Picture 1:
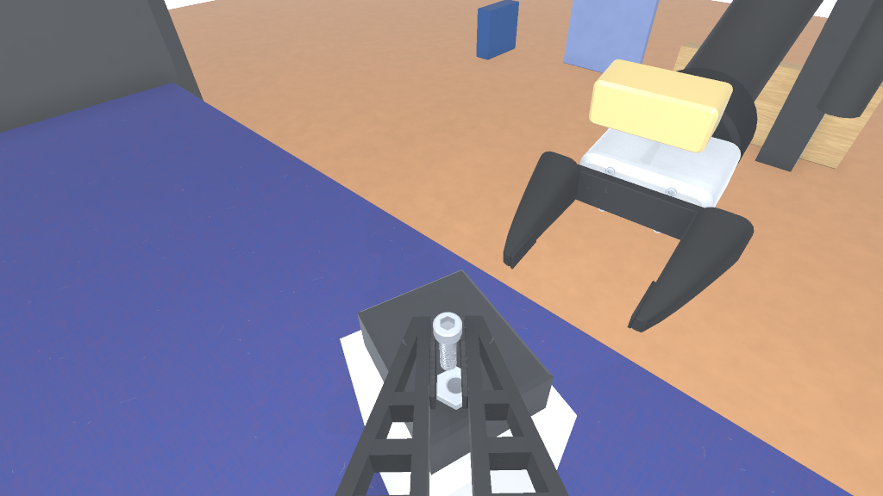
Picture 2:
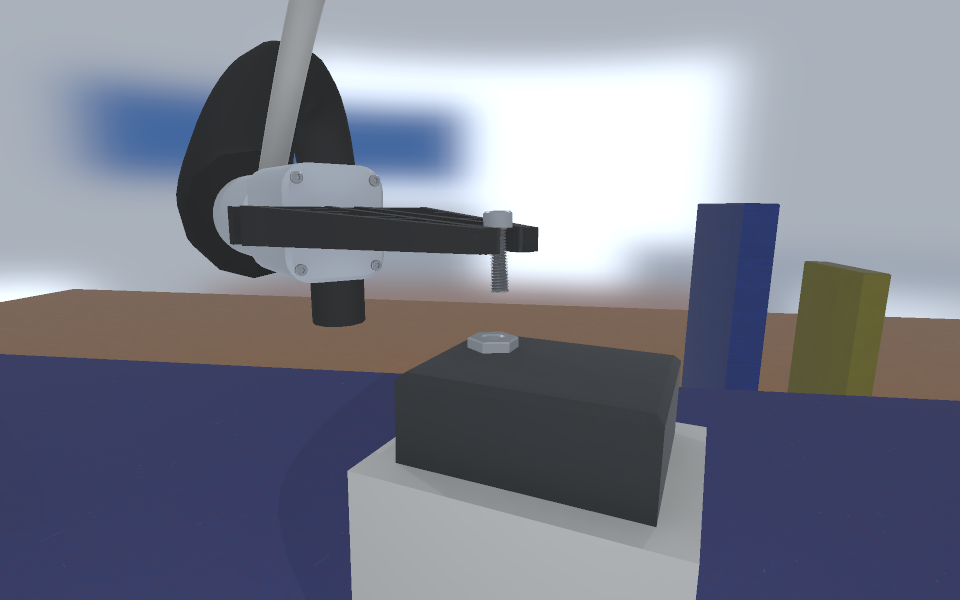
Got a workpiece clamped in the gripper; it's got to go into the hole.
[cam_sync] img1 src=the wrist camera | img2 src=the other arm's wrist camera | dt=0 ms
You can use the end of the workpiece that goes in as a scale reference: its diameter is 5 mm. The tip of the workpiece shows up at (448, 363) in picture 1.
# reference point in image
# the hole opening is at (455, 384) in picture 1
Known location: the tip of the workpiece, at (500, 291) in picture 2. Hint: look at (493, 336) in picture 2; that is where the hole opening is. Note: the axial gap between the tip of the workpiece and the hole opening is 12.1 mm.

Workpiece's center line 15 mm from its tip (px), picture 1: (447, 336)
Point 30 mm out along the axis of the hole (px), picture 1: (456, 324)
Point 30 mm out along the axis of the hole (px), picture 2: (495, 224)
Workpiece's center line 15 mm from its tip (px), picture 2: (498, 235)
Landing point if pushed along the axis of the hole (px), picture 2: (499, 335)
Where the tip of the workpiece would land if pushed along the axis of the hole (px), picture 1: (448, 385)
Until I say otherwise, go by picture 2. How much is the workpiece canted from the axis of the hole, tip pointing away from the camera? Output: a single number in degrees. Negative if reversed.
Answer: -4
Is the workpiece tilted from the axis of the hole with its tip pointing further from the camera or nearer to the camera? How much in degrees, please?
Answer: 4 deg nearer
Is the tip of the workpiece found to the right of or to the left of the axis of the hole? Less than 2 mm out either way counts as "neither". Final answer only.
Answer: neither
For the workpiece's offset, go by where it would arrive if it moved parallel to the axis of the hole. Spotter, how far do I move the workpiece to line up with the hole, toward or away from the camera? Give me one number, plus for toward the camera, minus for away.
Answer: +1.6 mm
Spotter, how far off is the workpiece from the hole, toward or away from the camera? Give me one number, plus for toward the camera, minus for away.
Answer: -1.6 mm
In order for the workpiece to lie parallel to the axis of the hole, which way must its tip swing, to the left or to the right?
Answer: Left
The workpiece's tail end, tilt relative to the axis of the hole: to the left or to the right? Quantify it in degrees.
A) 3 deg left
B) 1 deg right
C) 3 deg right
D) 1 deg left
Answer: A
